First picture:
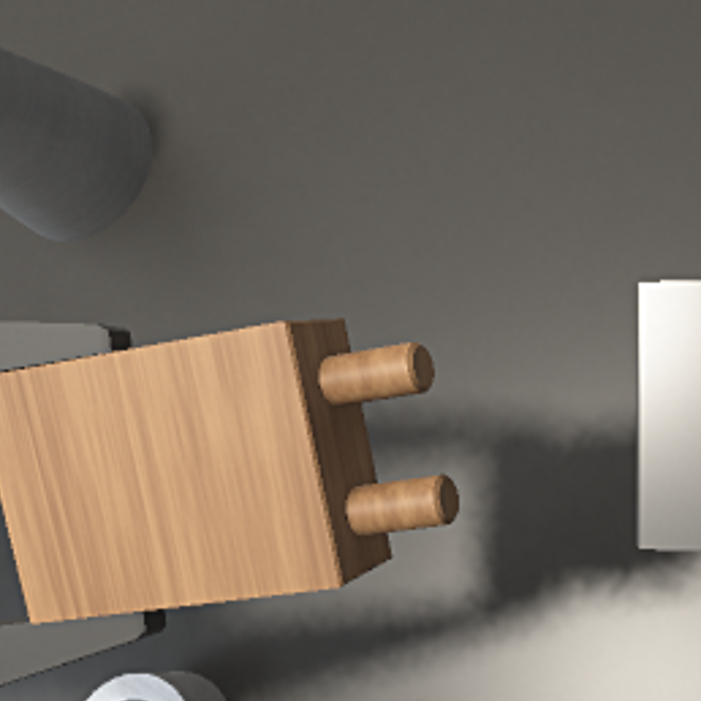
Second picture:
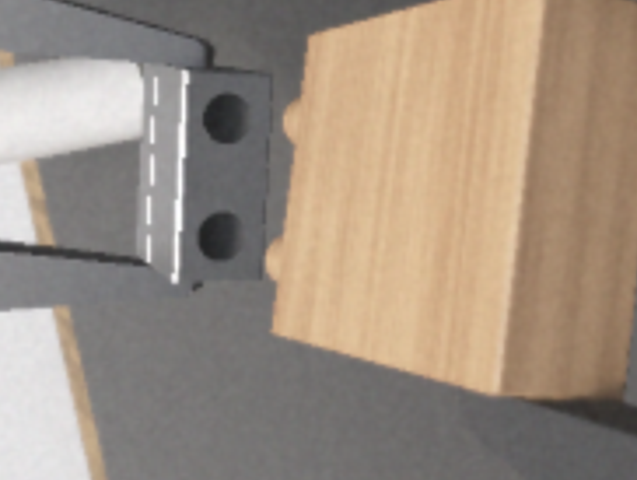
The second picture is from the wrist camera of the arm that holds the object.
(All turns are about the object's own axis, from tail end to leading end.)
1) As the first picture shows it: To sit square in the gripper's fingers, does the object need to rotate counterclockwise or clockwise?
clockwise
